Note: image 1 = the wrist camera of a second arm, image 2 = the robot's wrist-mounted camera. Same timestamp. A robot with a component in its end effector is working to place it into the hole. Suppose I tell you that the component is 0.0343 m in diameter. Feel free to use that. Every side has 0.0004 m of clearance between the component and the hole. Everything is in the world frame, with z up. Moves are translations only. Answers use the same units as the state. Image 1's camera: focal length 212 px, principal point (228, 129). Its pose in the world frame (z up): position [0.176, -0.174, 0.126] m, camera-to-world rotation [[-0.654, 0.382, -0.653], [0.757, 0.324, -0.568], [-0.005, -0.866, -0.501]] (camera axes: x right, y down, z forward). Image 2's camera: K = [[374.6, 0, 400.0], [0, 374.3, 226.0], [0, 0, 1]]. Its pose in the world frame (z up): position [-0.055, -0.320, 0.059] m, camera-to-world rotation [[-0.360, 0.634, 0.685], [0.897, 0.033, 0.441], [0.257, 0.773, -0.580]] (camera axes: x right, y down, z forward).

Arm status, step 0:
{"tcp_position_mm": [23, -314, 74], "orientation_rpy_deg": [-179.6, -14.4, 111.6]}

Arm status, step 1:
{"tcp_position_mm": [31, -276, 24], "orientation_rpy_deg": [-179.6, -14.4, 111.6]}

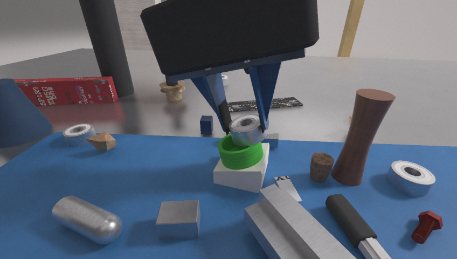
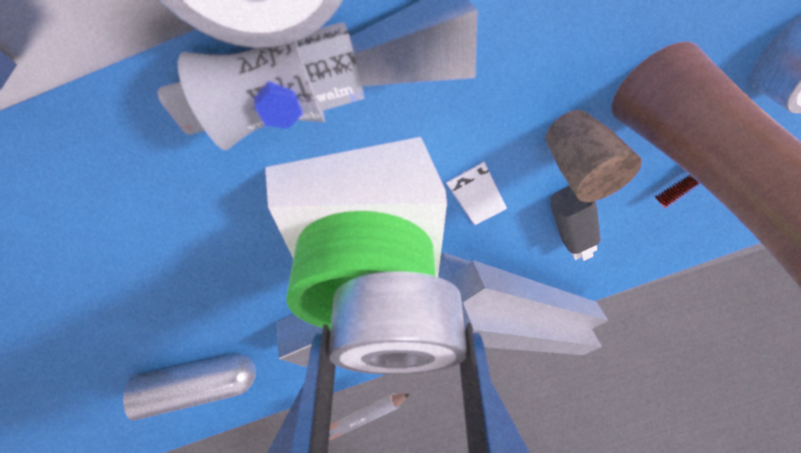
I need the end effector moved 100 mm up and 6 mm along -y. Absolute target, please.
[31, -282, 124]
